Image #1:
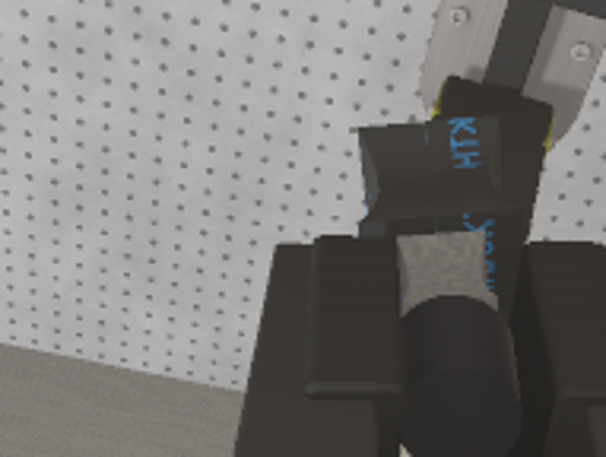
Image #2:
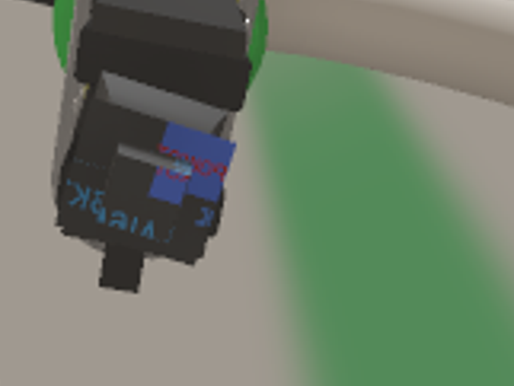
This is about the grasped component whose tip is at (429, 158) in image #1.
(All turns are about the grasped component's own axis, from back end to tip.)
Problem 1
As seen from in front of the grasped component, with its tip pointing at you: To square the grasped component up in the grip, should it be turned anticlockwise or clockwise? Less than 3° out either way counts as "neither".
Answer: anticlockwise

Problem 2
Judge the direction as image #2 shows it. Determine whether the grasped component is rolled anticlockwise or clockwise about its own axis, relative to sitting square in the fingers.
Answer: clockwise

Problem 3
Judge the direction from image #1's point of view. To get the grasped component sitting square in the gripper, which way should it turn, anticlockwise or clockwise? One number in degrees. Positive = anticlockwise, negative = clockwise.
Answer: -7
